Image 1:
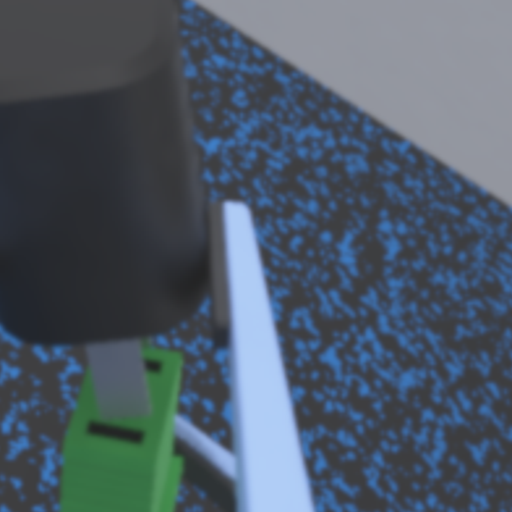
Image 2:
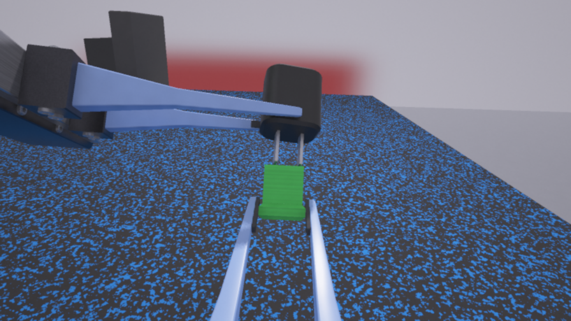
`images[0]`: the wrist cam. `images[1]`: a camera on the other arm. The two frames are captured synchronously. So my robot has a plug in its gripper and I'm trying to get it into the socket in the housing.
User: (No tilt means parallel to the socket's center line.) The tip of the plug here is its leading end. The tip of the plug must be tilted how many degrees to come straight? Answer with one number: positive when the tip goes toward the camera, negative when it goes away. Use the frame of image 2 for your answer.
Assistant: -12°

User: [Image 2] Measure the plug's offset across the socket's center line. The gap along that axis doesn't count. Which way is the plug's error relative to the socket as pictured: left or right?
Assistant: Right

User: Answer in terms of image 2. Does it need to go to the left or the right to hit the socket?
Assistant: left
